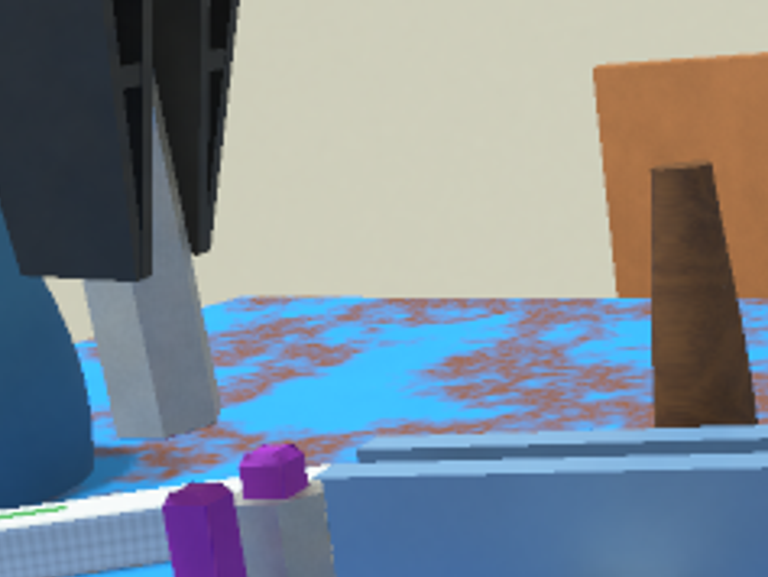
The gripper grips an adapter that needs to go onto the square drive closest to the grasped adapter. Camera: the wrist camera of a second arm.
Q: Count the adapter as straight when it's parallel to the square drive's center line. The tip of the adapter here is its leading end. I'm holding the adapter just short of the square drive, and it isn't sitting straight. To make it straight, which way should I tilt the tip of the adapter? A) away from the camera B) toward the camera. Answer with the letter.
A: B

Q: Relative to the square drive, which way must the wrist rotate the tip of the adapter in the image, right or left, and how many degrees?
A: Left, 2 degrees

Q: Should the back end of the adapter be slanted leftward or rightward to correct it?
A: It should be slanted rightward.

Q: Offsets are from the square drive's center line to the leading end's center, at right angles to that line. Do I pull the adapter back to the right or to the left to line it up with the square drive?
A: right

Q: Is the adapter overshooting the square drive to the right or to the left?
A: left

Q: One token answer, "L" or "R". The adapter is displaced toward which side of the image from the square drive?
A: L
